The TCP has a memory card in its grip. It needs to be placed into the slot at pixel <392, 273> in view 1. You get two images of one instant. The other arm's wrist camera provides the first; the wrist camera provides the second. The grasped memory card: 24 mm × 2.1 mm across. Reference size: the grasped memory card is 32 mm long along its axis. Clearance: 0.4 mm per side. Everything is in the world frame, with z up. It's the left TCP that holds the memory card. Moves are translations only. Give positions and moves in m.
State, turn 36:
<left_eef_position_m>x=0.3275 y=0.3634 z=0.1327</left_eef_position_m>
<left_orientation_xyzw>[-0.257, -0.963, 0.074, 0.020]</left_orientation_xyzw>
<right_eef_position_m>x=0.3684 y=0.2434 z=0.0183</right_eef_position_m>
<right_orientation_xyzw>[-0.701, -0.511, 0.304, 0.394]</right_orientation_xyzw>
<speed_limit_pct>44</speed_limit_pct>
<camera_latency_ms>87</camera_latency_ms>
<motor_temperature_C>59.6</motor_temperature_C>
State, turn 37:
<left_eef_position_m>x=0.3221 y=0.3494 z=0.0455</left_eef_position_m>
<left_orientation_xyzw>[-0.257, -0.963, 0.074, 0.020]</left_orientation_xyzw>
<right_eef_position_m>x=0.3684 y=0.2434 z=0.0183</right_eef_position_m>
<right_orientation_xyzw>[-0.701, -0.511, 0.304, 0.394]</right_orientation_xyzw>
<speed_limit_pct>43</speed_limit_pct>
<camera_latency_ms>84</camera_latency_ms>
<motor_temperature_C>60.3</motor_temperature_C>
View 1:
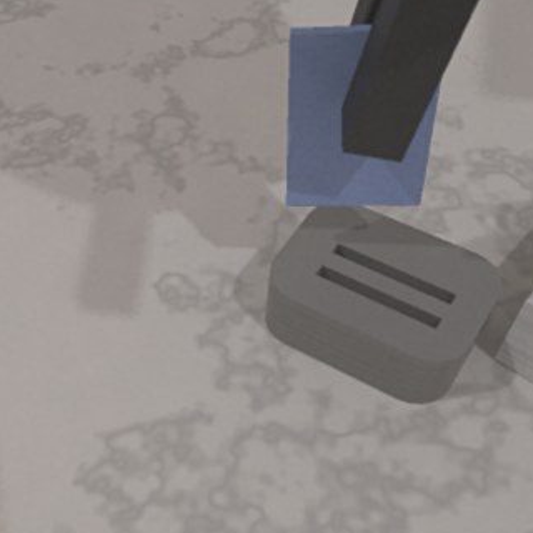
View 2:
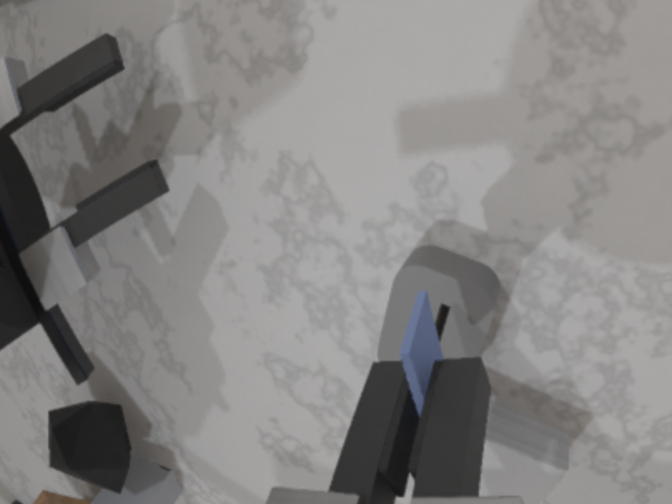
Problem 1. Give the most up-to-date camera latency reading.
84 ms

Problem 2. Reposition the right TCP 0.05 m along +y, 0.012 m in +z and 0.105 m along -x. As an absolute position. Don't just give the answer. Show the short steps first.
Now at x=0.3684 y=0.2434 z=0.0183
Move by x=-0.1050 y=0.0500 z=0.0120
x: 0.3684 - 0.1050 = 0.2634
y: 0.2434 + 0.0500 = 0.2934
z: 0.0183 + 0.0120 = 0.0303
Answer: x=0.2634 y=0.2934 z=0.0303

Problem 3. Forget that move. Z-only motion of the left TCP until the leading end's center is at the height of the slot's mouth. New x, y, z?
x=0.3221 y=0.3494 z=0.0327
